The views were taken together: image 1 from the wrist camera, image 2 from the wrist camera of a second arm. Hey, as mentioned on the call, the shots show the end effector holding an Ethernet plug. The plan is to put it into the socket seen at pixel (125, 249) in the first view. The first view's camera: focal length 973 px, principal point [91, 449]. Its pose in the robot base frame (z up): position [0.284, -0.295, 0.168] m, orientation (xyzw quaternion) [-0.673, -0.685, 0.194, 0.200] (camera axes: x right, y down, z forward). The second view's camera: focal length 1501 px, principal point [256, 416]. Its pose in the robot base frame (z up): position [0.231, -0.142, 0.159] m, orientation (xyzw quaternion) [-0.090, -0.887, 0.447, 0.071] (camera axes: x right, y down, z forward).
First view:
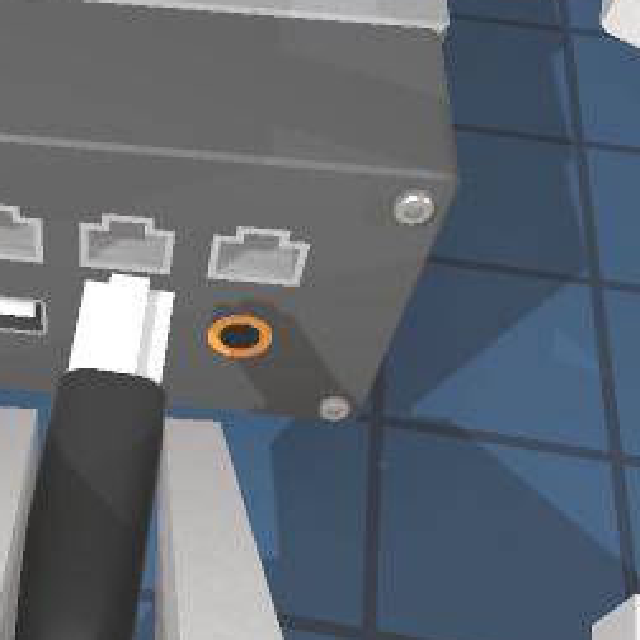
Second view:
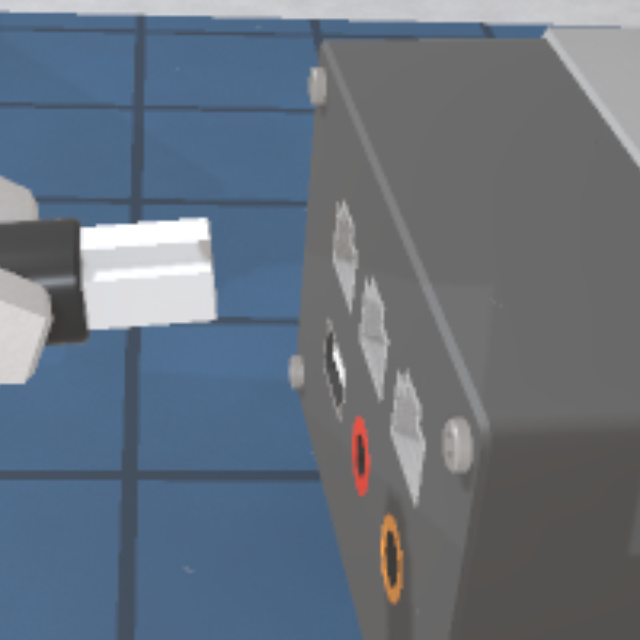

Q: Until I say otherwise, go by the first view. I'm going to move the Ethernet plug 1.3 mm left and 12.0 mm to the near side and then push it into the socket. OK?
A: No. That move goes the wrong way. Tilt the Ethernet plug's back end 3 deg right and 5 deg to the near side, pivoting on its tip. Move the Ethernet plug 1.3 mm left and 12.0 mm to the far side. Then push it straight in.
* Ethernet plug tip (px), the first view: [129, 300]
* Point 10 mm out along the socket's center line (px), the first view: [119, 297]
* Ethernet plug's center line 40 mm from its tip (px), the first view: [79, 581]
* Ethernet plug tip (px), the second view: [212, 269]
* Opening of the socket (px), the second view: [373, 339]
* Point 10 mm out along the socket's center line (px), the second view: [294, 342]
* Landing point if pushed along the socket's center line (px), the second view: [385, 264]
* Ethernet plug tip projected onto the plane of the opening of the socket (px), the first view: [141, 191]

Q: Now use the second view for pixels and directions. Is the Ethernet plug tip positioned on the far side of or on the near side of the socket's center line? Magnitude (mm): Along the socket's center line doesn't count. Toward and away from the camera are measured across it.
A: Near side, 7.9 mm

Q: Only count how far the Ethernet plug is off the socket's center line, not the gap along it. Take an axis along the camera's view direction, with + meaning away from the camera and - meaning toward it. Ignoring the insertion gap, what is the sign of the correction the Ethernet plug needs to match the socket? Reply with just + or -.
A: +
